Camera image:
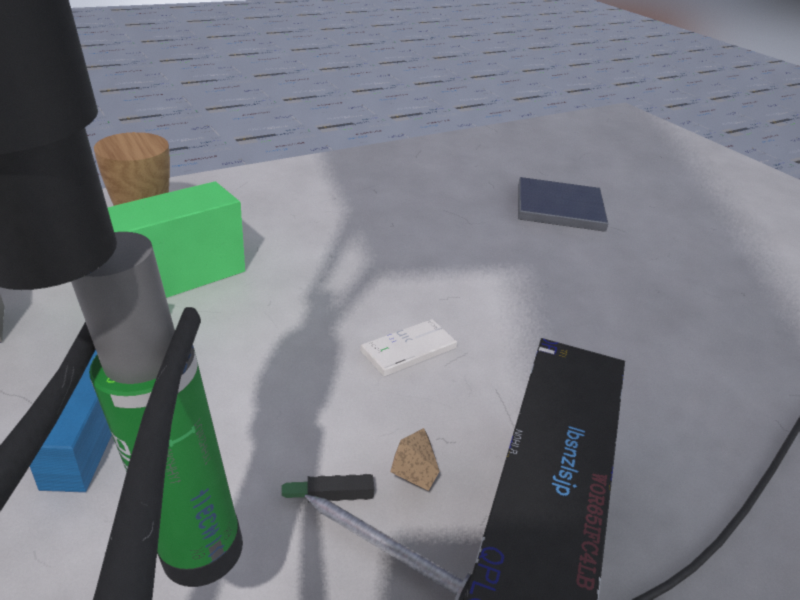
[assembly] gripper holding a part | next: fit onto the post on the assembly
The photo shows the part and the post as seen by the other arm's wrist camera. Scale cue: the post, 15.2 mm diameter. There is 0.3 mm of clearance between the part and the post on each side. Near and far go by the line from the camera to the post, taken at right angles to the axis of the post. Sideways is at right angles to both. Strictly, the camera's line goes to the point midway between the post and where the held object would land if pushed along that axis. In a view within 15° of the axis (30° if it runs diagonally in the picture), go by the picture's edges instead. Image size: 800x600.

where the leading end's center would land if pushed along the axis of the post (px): [60, 281]
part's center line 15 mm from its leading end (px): [21, 171]
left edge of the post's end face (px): [64, 264]
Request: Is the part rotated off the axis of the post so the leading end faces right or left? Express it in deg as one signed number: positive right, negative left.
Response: -1
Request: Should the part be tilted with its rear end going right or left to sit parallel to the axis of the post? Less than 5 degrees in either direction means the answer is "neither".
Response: neither
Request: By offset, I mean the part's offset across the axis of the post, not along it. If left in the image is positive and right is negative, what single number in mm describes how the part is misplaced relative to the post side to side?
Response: +9 mm
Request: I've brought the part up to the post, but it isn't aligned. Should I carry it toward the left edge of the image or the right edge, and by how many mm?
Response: The right edge, 9 mm
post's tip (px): [109, 253]
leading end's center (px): [50, 254]
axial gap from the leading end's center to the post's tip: 5 mm
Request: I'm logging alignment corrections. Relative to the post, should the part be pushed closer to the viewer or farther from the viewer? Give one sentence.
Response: It should be pushed farther from the viewer.
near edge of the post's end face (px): [117, 273]
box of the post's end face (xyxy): [64, 231, 152, 276]
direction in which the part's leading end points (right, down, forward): [-0.01, 0.81, 0.58]
